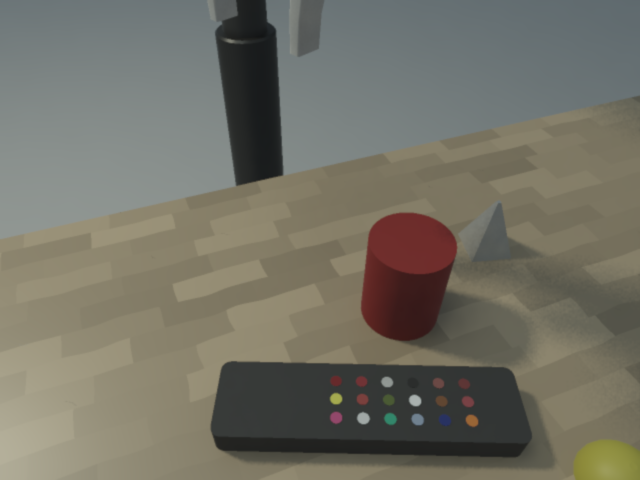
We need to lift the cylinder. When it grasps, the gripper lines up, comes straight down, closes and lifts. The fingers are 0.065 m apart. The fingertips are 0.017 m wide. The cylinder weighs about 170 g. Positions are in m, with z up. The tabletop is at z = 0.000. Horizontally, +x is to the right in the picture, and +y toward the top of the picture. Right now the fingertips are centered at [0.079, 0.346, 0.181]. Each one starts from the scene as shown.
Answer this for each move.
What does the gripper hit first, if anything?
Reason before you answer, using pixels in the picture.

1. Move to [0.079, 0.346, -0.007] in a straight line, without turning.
Path of the gripper's tip: [262, 32] to [277, 252]
Height above the table: 0.181 m to -0.007 m
After 0.182 m, a finger hits the table at [244, 232].
Answer: The table

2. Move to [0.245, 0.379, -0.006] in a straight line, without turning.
Path of the gripper's tip: [262, 32] to [461, 226]
Height above the table: 0.181 m to -0.006 m
After 0.207 m, a finger hits the solid steel pyramid at [481, 219].
Answer: The solid steel pyramid

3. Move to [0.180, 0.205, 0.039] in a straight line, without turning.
Path of the gripper's tip: [262, 32] to [428, 366]
Height above the table: 0.181 m to 0.039 m
Nothing is in the way.
Answer: Nothing

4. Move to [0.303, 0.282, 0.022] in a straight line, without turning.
Path of the gripper's tip: [262, 32] to [575, 288]
Height above the table: 0.181 m to 0.022 m
Nothing is in the way.
Answer: Nothing

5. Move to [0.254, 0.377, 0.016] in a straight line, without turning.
Path of the gripper's tip: [262, 32] to [476, 210]
Height above the table: 0.181 m to 0.016 m
After 0.197 m, a finger hits the solid steel pyramid at [495, 203].
Answer: The solid steel pyramid
